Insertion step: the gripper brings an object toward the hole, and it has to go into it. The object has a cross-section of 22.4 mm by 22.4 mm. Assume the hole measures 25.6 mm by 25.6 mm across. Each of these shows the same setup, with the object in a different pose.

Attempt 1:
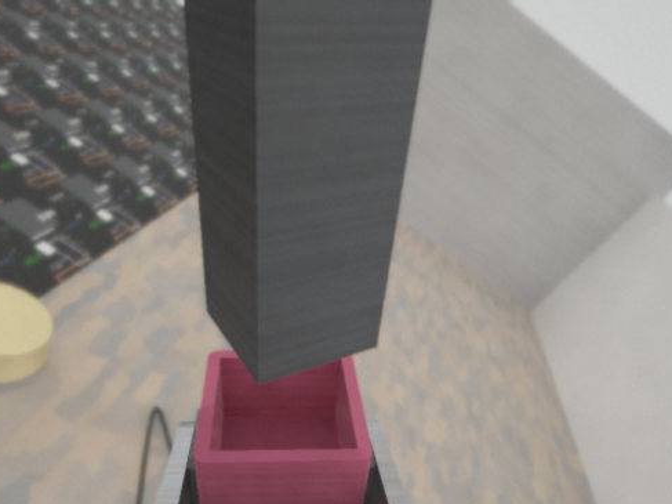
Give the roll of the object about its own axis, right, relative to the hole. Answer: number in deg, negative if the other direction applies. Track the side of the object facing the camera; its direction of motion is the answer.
26
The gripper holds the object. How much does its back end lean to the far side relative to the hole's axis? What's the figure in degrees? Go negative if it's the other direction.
0
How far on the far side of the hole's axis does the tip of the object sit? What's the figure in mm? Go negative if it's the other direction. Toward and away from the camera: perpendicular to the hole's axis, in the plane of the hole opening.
1.9

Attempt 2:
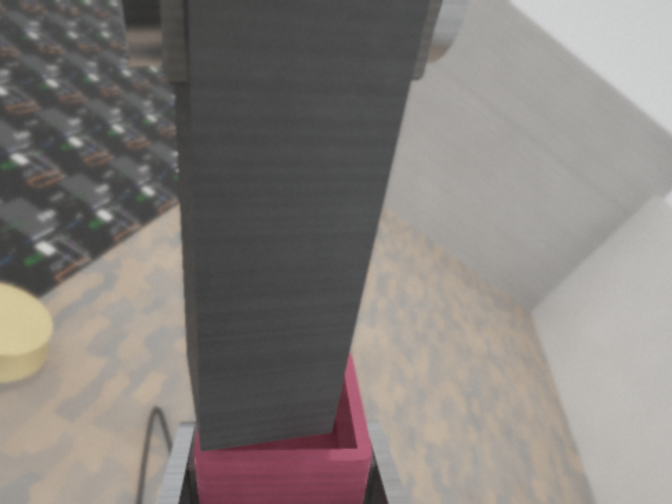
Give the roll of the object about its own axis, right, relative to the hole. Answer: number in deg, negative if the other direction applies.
12
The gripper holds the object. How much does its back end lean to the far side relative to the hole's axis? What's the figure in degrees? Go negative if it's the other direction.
-5
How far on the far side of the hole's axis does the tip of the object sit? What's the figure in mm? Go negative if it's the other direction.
-2.4

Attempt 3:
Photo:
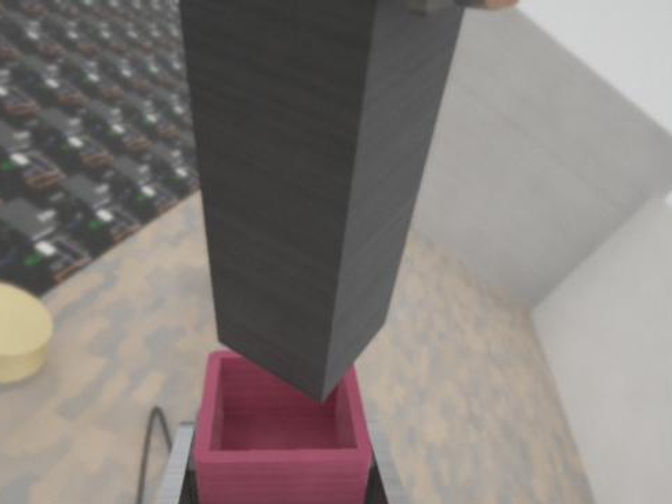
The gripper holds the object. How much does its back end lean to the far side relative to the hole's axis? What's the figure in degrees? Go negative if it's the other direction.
-14
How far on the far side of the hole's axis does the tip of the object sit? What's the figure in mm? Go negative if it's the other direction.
5.2

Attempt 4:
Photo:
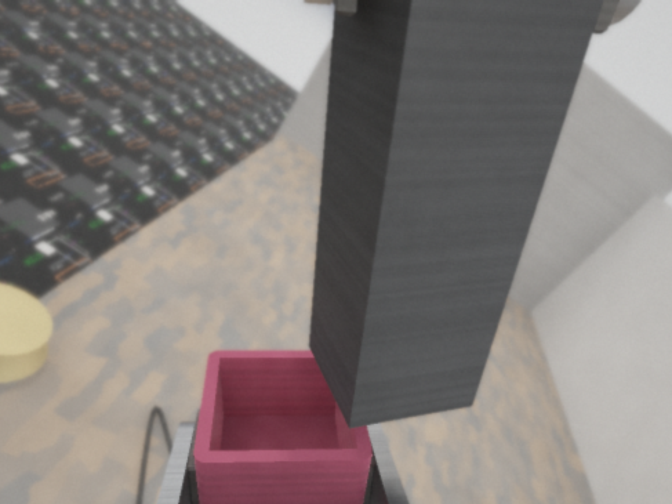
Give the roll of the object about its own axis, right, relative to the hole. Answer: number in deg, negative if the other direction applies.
13
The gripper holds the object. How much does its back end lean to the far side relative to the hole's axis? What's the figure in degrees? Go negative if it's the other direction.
1

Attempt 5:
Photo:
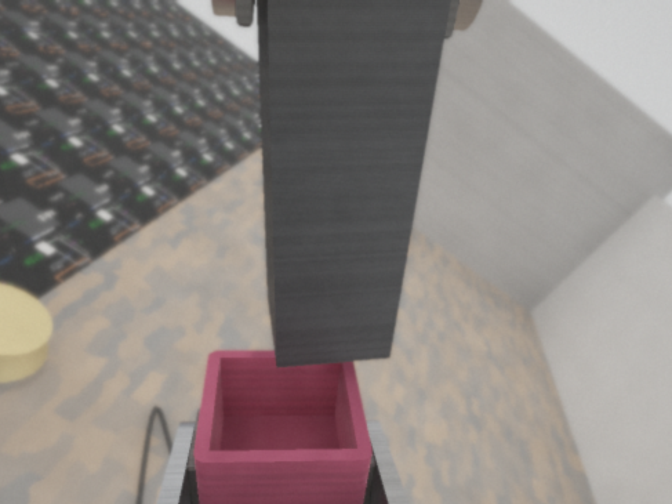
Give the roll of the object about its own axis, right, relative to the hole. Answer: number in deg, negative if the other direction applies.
5
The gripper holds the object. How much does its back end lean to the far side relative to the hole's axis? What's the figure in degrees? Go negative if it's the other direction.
-5
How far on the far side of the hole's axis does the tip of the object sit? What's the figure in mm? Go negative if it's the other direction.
16.4

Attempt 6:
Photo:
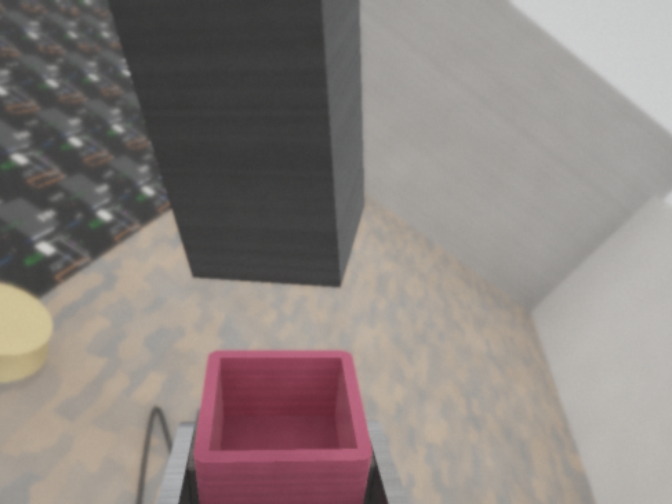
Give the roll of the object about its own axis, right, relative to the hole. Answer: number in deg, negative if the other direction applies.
-17
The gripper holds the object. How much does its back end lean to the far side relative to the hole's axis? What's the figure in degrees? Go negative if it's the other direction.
-7
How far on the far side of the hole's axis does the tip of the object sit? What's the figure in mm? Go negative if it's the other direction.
2.2

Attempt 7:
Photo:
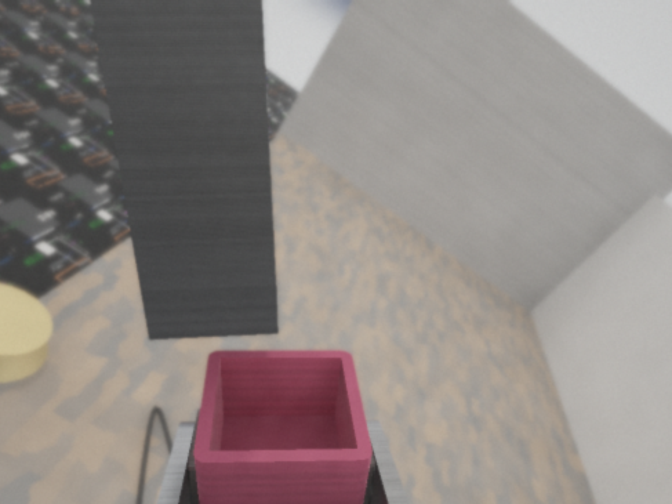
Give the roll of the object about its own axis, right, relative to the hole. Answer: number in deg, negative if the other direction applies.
0
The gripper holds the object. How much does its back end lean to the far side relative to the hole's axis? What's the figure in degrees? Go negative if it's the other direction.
10
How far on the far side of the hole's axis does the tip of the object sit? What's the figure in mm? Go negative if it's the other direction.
12.0

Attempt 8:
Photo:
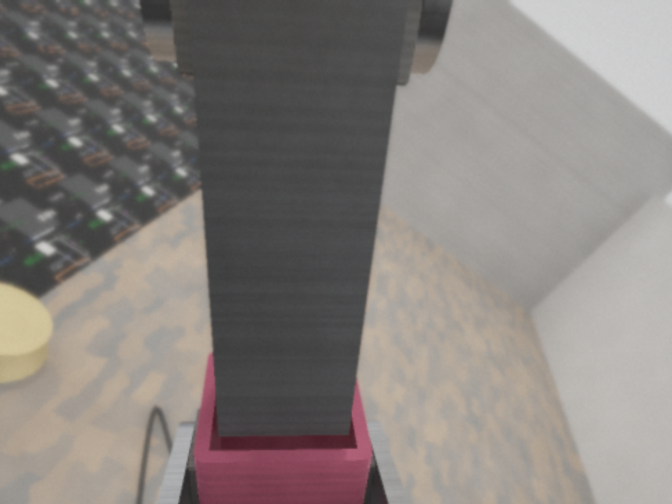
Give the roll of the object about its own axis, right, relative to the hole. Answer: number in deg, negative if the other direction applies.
0
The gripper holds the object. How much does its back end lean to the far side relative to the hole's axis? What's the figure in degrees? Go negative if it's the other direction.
0
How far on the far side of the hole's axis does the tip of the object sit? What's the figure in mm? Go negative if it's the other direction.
0.0
